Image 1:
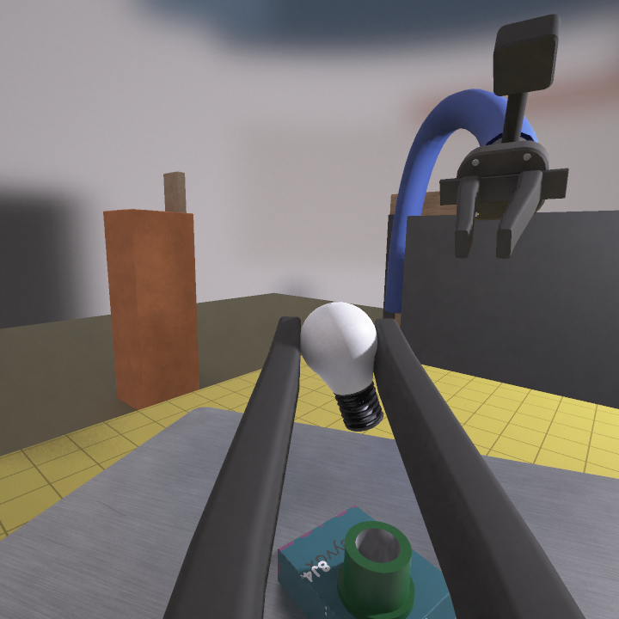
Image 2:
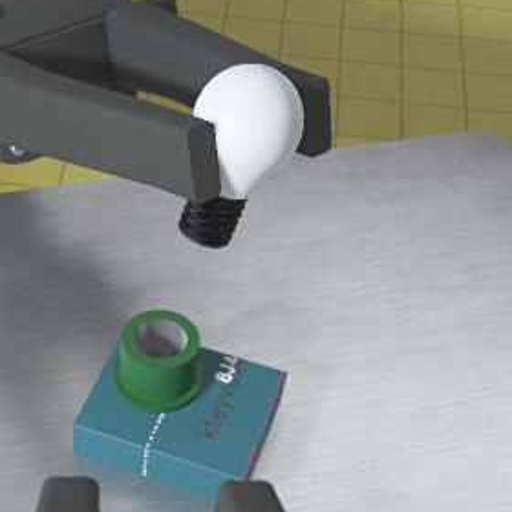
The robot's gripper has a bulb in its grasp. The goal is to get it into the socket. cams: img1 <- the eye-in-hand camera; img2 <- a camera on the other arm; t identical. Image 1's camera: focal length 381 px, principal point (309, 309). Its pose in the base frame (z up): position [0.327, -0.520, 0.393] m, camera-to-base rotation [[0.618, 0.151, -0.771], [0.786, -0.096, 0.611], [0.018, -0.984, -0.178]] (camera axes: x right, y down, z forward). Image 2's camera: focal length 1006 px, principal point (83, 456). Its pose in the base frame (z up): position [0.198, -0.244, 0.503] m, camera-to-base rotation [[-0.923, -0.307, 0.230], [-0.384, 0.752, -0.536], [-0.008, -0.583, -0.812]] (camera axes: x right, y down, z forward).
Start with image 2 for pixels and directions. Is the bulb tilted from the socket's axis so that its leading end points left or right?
left

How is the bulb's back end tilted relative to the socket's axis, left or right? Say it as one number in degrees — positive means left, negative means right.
-14

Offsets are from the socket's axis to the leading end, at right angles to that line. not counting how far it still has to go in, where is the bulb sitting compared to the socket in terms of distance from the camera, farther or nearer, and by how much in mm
nearer, 2.4 mm

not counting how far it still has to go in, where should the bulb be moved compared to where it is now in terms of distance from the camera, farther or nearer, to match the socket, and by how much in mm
farther, 2.4 mm

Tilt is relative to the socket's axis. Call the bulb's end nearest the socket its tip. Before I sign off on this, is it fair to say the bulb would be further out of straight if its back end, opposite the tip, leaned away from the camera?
Yes

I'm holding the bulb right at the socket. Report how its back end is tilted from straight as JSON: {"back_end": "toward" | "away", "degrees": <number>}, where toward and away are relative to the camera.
{"back_end": "away", "degrees": 14}
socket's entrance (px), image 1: (377, 544)
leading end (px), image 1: (364, 420)
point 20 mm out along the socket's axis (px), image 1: (380, 491)
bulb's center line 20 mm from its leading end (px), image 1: (346, 367)
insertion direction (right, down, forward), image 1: [-0.02, 0.98, 0.18]
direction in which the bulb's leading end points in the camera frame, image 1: [0.31, 0.93, 0.21]
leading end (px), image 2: (203, 234)
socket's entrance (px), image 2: (160, 338)
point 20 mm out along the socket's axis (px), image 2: (164, 287)
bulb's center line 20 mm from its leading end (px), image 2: (232, 160)
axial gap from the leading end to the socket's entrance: 41.8 mm
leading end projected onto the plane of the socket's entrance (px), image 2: (190, 347)
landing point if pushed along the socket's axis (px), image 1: (359, 528)
